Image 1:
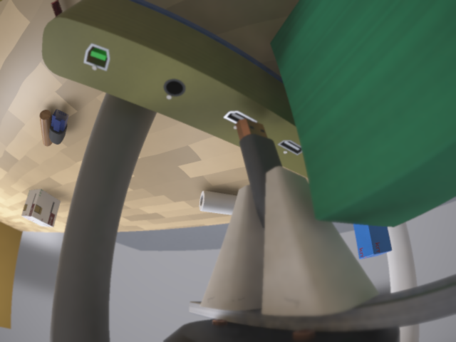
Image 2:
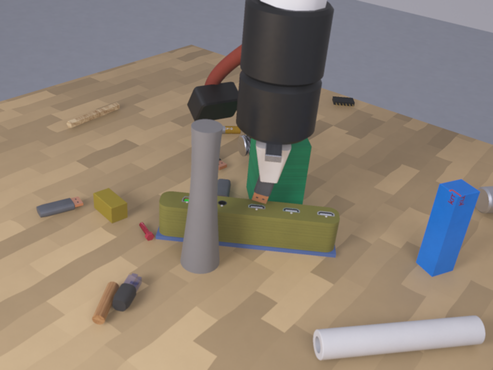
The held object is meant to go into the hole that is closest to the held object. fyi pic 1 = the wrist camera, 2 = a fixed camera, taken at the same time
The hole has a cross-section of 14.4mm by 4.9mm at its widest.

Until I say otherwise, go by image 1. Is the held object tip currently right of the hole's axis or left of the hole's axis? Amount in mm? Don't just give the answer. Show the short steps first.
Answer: Tip at (251, 124), hole at (242, 120)
Gap along the axis ≈ 4.3 mm
Pushed straight in, it lands at (250, 117)
Its miss has a component of 7.9 px right
Scale that way ≈ 2.28 px/mm
Offset = 7.9 / 2.28 = 3.5 mm
Answer: right, 3.5 mm
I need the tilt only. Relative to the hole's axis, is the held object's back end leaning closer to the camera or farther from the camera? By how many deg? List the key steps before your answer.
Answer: Tip at (251, 124)
20 mm back along its center line: (264, 165)
If it were straight, that would be at (254, 163)
The difference has a component of 3.3 px farther from the camera
At about 1.44 px/mm, that's 3.3 / 1.44 = 2.3 mm
Its back end leans asin(2.3 / 20) = 7° that way, so its tip points closer to the camera
Answer: farther, 7 degrees
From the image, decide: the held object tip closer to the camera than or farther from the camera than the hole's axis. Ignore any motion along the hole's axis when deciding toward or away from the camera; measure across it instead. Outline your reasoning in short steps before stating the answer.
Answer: Image 1: tip at (251, 124), hole at (242, 120)
Image 2: tip at (258, 200), hole at (256, 206)
Let g be the gap along the axis, d the offset away from image 1's camera, and s the offset to the right in image 1
s ≈ 3.5 mm
In image 1 it looks 1.8 mm out along the axis: 0.71 g + 0.7 d - 0.02 s = 1.8
In image 2 it looks 5.5 mm out along the axis: 0.84 g - 0.4 d + 0.37 s = 5.5
Solving: g = 4.2 mm, d = -1.6 mm
Answer: closer
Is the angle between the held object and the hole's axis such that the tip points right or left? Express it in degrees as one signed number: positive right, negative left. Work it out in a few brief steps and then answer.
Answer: Tip at (251, 124)
20 mm back along its center line: (264, 165)
If it were straight, that would be at (254, 163)
The difference has a component of 9.6 px right
At about 2.67 px/mm, that's 9.6 / 2.67 = 3.6 mm
Its back end leans asin(3.6 / 20) = 10° that way, so its tip points left
Answer: -10
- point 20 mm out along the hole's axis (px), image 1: (245, 157)
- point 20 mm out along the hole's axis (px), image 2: (258, 188)
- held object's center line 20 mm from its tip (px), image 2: (265, 183)
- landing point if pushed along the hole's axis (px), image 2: (258, 204)
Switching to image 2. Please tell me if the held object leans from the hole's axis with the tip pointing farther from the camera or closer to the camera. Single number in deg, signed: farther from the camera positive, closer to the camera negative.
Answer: -2
